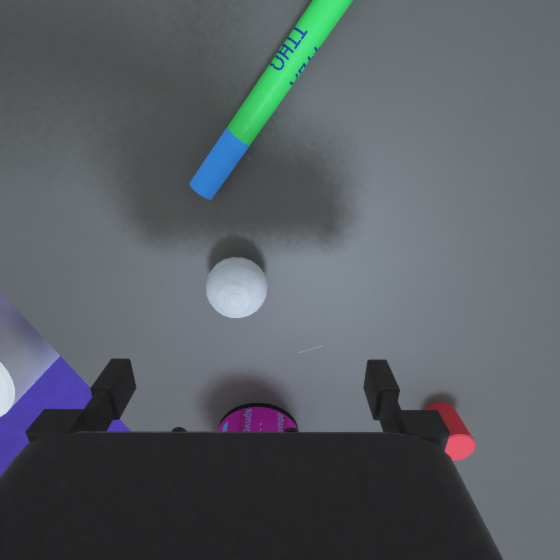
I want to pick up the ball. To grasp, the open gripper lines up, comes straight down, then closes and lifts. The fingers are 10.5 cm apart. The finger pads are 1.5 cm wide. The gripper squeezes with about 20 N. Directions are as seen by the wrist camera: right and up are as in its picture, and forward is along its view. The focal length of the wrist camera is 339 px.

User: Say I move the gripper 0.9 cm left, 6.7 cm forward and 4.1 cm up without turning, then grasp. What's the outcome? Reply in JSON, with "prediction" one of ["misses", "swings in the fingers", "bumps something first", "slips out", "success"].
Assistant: {"prediction": "success"}

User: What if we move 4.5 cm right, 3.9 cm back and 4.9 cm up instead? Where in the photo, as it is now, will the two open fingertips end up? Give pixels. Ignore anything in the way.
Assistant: [218, 260] and [527, 261]

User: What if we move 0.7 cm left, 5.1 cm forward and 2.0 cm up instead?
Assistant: [159, 316] and [332, 317]

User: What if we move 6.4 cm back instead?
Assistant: [28, 441] and [425, 442]

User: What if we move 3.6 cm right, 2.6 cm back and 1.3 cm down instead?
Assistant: [199, 426] and [477, 427]
